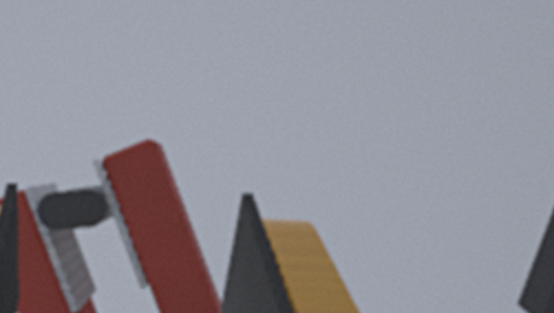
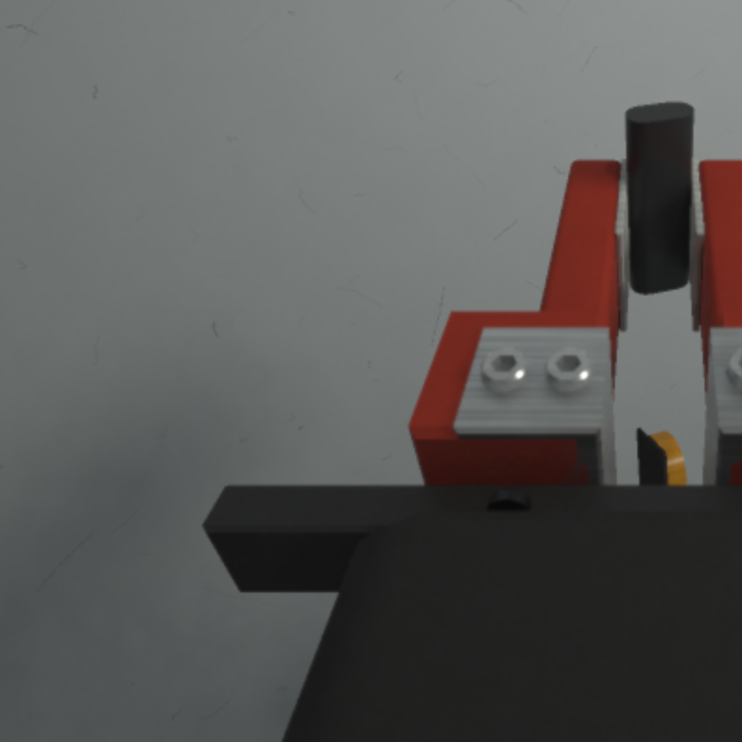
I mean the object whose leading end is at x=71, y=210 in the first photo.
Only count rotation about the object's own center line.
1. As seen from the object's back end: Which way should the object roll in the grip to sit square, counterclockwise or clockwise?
clockwise
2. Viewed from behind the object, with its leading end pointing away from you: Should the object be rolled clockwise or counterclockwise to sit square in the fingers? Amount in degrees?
17° clockwise
